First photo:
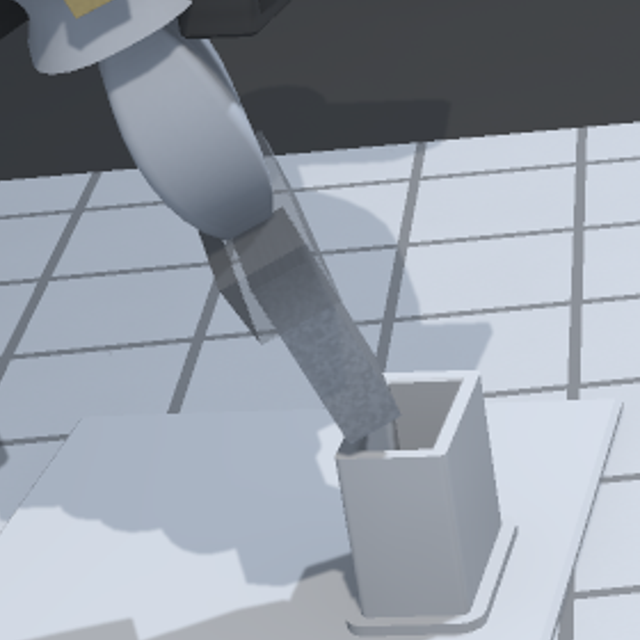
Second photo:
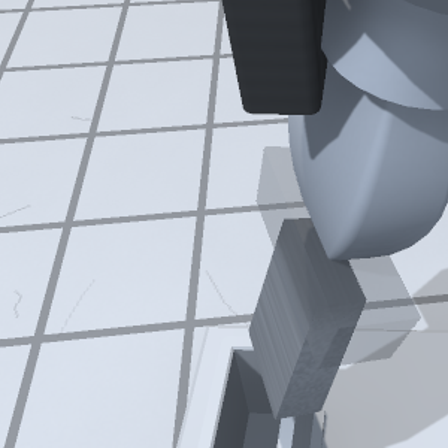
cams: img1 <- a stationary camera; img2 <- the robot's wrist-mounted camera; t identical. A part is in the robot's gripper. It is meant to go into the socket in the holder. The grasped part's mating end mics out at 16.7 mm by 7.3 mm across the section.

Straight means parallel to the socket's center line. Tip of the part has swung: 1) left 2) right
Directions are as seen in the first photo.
2

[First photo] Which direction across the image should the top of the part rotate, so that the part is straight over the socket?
Right

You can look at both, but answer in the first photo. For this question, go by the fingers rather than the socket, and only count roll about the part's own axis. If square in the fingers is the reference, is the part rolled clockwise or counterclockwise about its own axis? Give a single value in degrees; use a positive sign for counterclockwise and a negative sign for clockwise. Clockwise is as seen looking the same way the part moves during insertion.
25

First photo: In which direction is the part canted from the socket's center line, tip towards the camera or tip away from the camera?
Away

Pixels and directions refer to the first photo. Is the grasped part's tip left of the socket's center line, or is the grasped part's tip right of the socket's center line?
Left

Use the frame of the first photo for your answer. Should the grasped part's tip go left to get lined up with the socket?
No

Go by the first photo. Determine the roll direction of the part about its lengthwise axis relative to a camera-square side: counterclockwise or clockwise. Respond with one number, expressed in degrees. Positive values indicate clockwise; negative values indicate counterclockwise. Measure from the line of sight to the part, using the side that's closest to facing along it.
4

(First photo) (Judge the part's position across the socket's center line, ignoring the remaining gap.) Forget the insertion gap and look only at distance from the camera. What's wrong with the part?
Too close to the camera.

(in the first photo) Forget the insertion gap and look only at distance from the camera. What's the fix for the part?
Move it away from the camera.

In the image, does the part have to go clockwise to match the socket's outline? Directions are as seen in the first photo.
Yes.

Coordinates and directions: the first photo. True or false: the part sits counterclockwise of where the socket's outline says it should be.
True.
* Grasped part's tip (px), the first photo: (363, 401)
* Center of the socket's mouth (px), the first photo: (409, 413)
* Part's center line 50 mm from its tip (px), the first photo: (162, 82)
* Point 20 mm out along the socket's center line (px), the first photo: (387, 271)
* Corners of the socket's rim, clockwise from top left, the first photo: (389, 380), (461, 377), (431, 447), (355, 450)
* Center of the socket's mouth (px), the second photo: (252, 403)
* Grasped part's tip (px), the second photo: (282, 372)
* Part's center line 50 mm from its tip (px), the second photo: (374, 117)
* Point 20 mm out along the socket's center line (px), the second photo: (236, 332)
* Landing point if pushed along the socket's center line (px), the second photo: (284, 384)
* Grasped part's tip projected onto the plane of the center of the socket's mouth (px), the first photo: (368, 426)

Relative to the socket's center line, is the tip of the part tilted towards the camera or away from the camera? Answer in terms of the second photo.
Towards

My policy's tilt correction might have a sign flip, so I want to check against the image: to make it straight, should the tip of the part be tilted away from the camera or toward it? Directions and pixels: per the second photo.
The tip should be tilted away from the camera.
